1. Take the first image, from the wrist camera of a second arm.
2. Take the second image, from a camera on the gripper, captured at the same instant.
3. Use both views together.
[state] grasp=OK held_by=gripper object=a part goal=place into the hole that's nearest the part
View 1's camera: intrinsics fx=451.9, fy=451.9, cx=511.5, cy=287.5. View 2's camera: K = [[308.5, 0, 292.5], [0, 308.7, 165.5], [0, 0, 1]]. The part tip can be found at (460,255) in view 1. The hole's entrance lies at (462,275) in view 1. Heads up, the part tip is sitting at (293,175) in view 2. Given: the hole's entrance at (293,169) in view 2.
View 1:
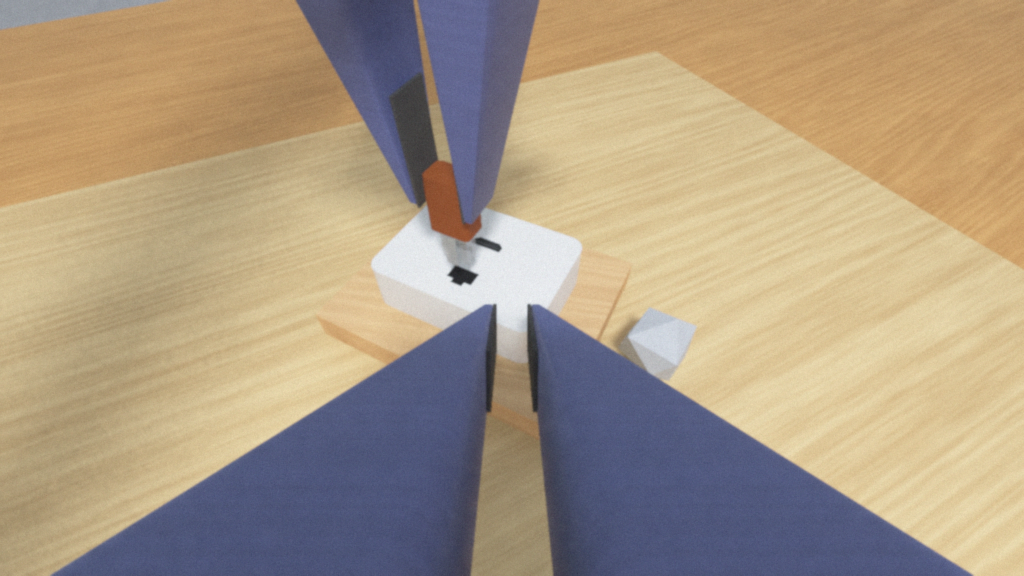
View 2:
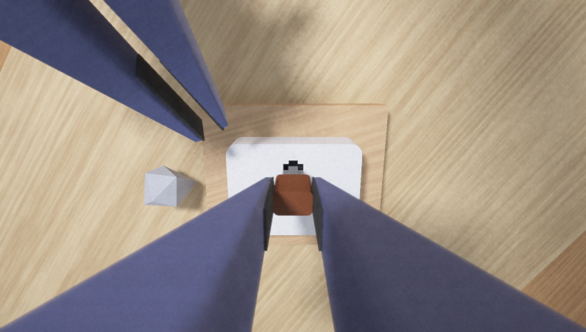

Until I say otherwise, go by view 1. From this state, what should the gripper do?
It's lined up and straight, so guide it straight in.
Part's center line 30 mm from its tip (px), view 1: (452,196)
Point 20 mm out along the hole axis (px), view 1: (458,240)
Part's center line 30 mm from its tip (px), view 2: (292,195)
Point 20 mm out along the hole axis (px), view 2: (293,180)
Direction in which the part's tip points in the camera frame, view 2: [0.00, -0.28, 0.96]
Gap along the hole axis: 11.9 mm
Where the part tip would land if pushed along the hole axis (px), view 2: (293,169)
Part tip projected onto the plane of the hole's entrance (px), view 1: (462,275)
